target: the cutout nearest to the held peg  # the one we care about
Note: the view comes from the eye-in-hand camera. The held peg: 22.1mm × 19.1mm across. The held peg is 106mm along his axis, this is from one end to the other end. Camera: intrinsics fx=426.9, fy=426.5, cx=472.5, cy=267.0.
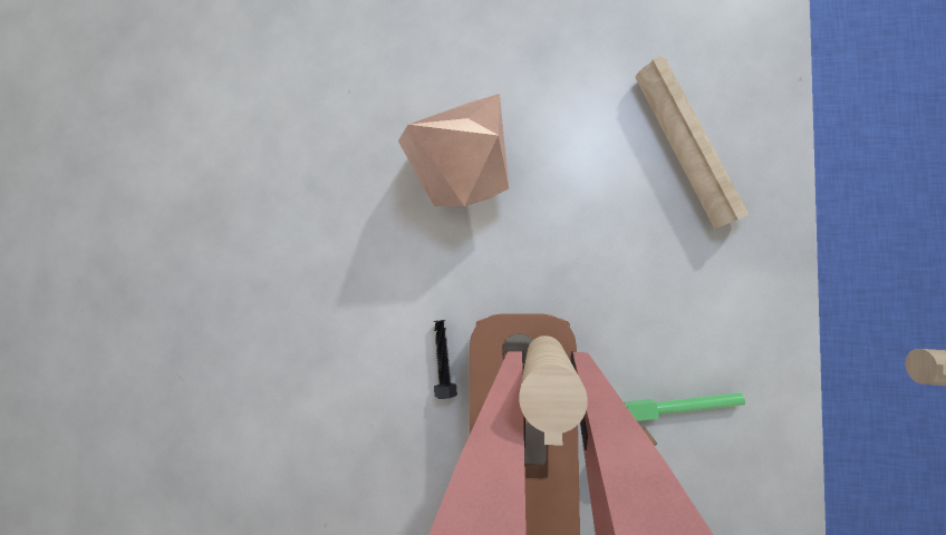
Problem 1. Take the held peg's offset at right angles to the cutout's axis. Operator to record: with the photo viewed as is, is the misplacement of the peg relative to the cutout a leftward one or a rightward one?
Rightward
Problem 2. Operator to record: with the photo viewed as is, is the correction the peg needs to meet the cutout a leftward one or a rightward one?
Leftward
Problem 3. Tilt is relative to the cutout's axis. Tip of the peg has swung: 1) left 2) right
2
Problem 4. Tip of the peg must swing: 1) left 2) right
1
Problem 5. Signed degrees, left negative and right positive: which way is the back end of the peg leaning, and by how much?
-2°
